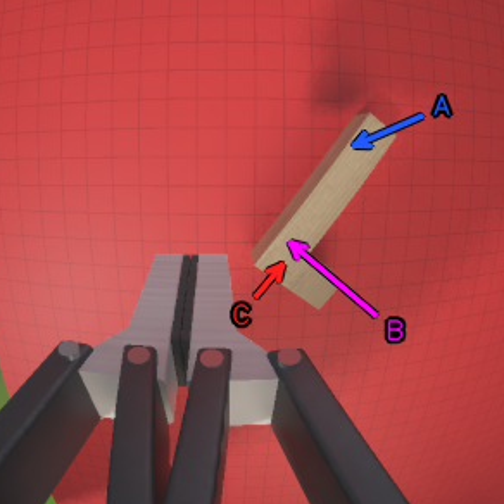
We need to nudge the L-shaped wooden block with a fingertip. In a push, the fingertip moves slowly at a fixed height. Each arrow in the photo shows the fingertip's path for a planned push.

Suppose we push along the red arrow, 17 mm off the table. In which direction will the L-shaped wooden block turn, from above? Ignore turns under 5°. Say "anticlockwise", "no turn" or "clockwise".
no turn
